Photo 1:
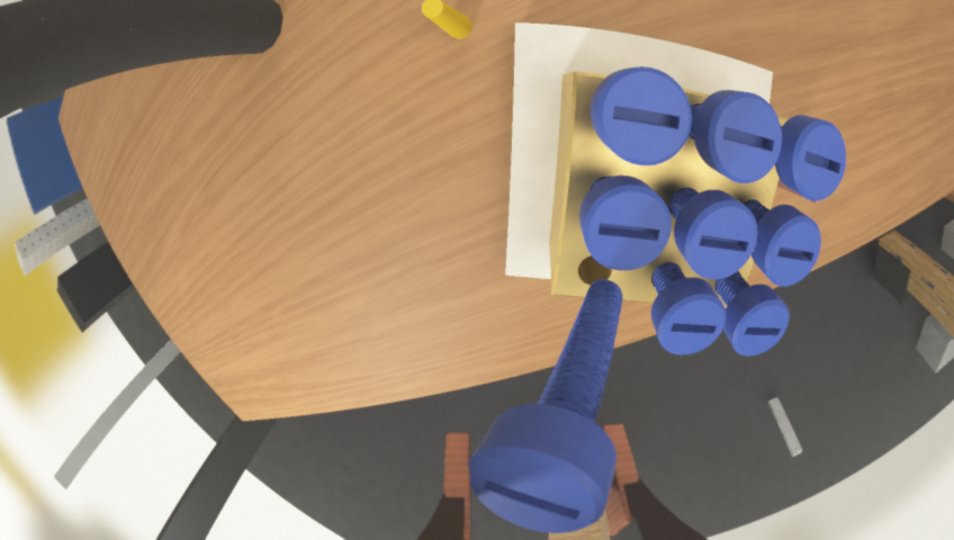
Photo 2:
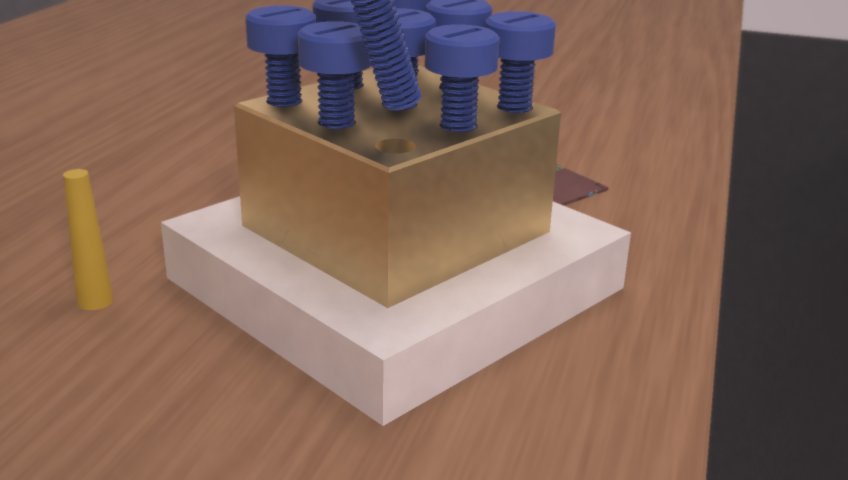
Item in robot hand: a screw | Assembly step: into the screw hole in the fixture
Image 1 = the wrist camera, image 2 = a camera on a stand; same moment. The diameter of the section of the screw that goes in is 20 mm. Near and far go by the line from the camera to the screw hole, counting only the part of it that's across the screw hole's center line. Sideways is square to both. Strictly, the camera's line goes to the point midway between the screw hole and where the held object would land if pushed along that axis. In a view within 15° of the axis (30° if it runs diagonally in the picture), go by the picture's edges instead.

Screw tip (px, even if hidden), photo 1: x=604, y=295
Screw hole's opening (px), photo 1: x=595, y=270
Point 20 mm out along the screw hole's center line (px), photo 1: x=599, y=288
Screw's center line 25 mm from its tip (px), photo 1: x=598, y=318
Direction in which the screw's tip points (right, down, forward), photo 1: [0.43, -0.36, 0.83]
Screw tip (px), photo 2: x=402, y=101
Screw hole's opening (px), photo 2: x=395, y=145
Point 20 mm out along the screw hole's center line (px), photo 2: x=395, y=108
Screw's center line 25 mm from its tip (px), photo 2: x=388, y=55
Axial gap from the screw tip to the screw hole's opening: 23.4 mm
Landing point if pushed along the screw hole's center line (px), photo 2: x=402, y=145
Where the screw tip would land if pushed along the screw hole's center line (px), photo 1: x=599, y=273

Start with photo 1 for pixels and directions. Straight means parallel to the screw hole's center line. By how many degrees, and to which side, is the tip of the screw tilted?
13° to the right

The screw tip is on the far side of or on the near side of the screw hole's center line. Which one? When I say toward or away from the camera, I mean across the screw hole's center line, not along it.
Far side

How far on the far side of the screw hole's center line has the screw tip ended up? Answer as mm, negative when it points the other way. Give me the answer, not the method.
2.8

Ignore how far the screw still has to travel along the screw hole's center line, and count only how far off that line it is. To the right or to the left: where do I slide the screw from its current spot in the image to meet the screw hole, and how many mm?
To the left, 1.8 mm

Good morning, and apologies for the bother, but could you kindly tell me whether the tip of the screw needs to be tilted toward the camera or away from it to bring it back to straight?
Toward

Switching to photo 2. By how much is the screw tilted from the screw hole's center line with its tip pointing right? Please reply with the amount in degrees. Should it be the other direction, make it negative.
16

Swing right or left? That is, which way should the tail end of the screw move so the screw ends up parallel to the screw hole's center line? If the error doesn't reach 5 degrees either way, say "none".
Right

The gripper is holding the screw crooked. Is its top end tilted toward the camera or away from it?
toward

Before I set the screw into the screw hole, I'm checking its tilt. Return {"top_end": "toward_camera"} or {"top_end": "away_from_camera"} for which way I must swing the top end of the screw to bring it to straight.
{"top_end": "away_from_camera"}
